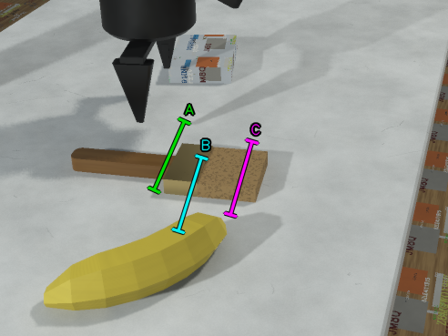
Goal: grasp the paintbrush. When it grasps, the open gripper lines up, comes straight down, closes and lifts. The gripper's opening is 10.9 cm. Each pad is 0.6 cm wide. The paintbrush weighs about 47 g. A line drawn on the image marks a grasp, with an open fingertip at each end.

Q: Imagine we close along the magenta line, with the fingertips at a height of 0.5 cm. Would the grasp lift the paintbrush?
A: Yes.
